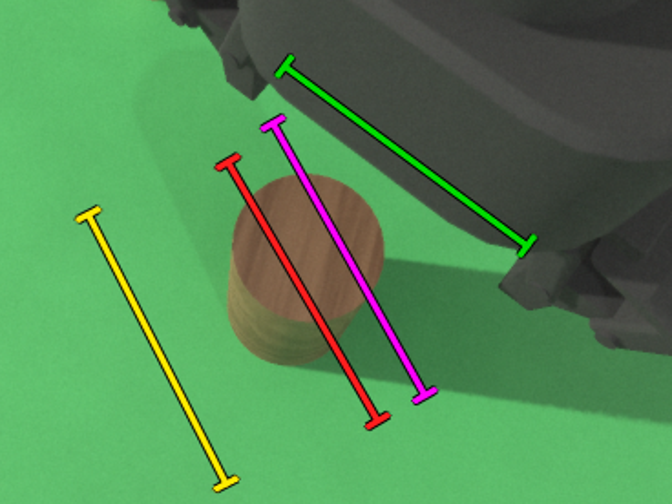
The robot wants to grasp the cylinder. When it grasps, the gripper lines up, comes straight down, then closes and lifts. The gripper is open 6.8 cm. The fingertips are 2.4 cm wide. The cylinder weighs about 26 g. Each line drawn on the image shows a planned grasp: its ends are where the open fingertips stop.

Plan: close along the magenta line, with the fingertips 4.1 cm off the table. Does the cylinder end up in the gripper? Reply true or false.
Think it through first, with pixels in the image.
Open fingertips: (272, 123) and (424, 395)
Way in: clear.
The fingers overlap it by 1.6 cm from their tips.
Width at the pads: 3.0 cm
Once gripped, the pads press on it head-on.
Weight: about 26 g
Center of mass: (296, 278), 0.8 cm horizontally from the middle of where it's gripped
The pads can hold that.
Answer: true
